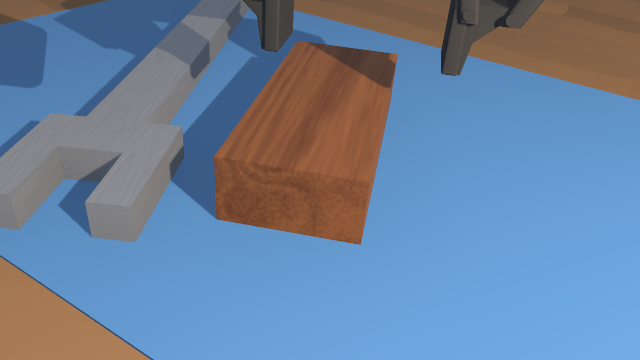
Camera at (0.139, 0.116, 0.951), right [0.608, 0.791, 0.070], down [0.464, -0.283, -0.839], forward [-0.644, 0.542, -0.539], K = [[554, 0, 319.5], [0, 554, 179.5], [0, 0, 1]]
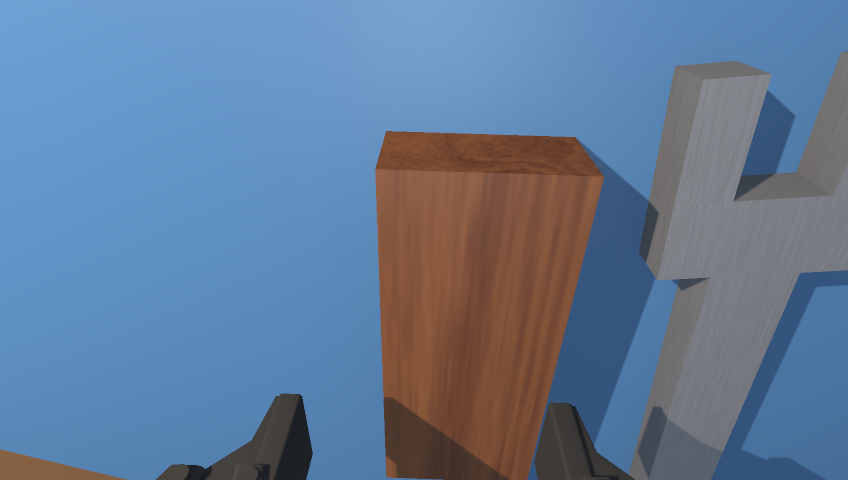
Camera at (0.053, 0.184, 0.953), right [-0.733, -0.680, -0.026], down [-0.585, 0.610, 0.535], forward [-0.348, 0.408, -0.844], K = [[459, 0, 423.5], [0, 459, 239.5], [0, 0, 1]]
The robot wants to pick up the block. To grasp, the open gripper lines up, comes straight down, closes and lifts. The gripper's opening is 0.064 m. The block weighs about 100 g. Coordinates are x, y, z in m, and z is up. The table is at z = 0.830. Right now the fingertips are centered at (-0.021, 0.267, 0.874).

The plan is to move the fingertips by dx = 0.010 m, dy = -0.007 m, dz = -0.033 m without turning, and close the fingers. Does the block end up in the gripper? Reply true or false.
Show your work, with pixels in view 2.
Open fingertips: (320, 313) and (518, 319)
Their height above the table: 0.011 m
Way in: a finger hits the block at (522, 384).
Answer: false

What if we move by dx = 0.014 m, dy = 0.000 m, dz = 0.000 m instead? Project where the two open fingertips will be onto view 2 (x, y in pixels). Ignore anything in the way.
(264, 401) and (505, 409)

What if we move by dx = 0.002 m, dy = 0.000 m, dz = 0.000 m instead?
(301, 422) and (535, 430)

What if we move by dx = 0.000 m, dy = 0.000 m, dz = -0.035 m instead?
(332, 334) and (521, 340)
